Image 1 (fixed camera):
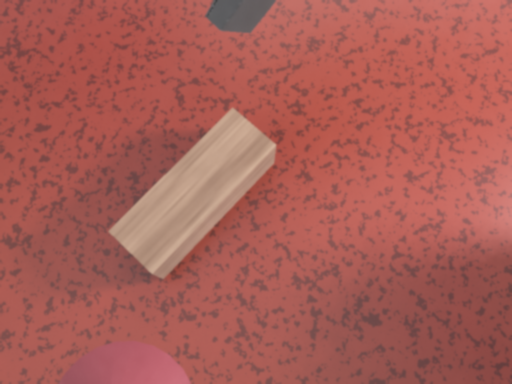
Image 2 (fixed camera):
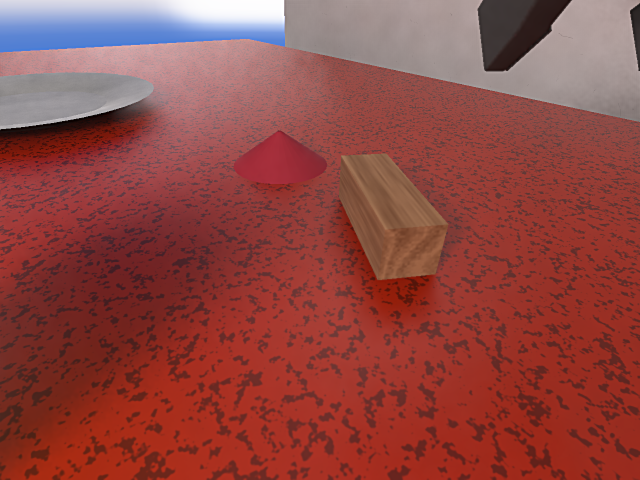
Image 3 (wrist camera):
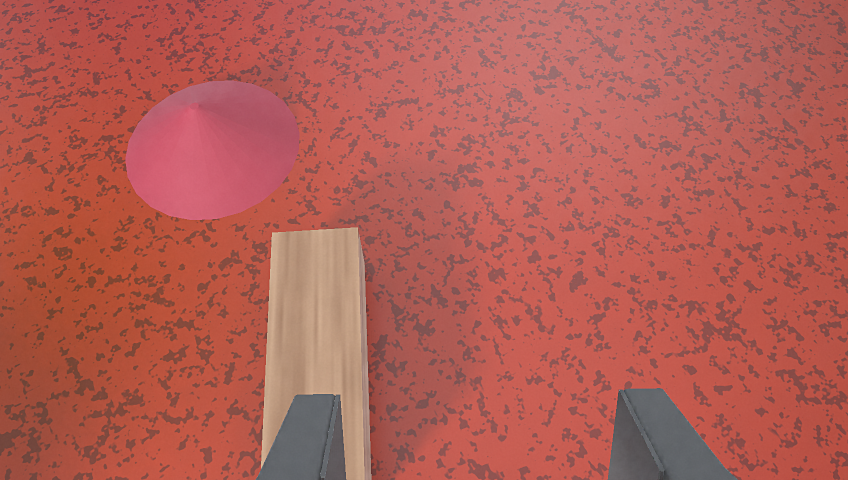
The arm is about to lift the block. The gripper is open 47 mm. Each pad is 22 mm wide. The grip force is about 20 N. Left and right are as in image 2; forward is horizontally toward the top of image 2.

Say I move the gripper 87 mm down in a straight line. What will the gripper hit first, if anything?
The block
